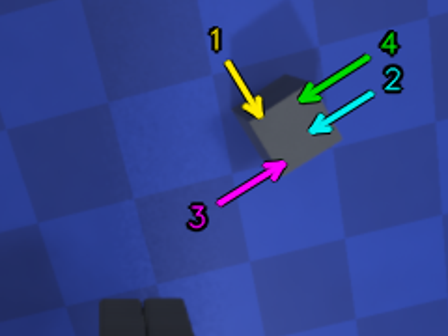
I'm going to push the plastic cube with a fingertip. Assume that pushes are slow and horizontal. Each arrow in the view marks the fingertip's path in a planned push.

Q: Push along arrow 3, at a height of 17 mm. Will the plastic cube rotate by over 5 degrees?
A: Yes
